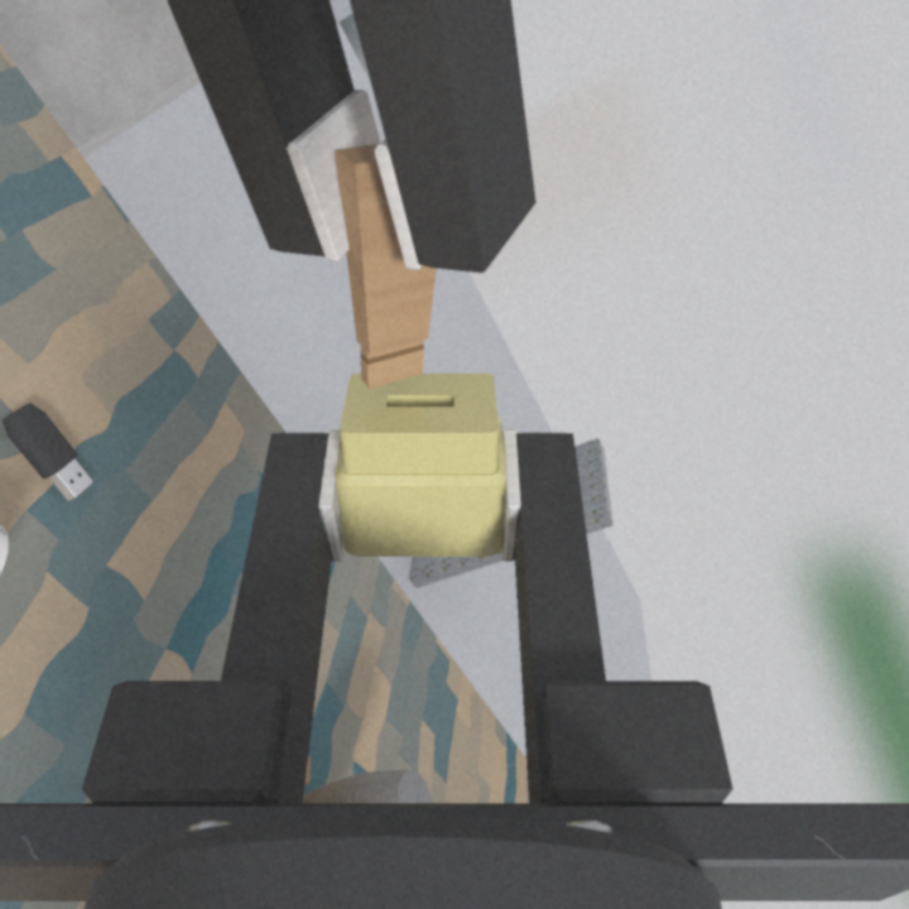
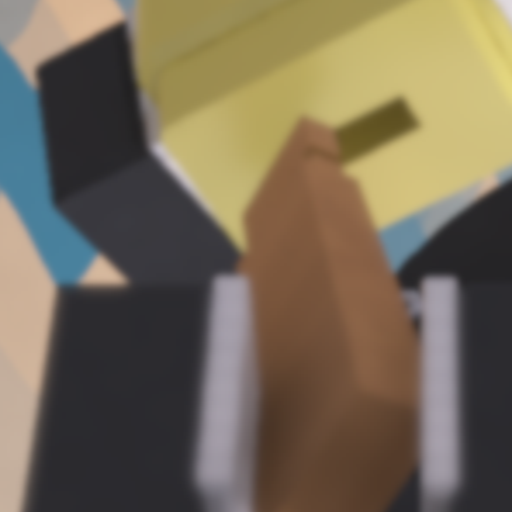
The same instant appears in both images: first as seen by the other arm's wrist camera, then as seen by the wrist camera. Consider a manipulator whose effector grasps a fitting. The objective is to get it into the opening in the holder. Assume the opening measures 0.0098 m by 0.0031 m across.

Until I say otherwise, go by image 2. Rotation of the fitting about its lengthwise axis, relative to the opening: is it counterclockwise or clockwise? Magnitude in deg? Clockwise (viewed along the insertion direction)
32.3 degrees counterclockwise
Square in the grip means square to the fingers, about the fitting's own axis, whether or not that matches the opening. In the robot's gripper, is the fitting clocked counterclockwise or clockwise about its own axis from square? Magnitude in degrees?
29.8 degrees clockwise
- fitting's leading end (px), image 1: [392, 377]
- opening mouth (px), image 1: [420, 401]
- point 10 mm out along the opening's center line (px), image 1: [418, 341]
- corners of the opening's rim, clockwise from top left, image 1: [387, 395], [454, 395], [454, 407], [386, 407]
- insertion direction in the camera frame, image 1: [0.00, 0.78, 0.62]
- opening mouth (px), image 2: [349, 142]
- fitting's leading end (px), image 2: [286, 169]
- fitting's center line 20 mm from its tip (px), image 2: [322, 351]
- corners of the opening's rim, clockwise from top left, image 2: [276, 158], [402, 94], [422, 127], [298, 189]
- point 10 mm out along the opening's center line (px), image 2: [362, 228]
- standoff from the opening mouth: 2.7 mm
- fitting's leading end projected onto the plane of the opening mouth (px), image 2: [283, 147]
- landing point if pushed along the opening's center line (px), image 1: [393, 393]
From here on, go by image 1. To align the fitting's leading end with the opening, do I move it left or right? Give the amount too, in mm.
3.9 mm right
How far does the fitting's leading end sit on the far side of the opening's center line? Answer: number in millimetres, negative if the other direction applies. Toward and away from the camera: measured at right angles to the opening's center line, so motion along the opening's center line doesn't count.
+2.4
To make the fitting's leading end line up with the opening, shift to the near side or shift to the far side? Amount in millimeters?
2.4 mm to the near side
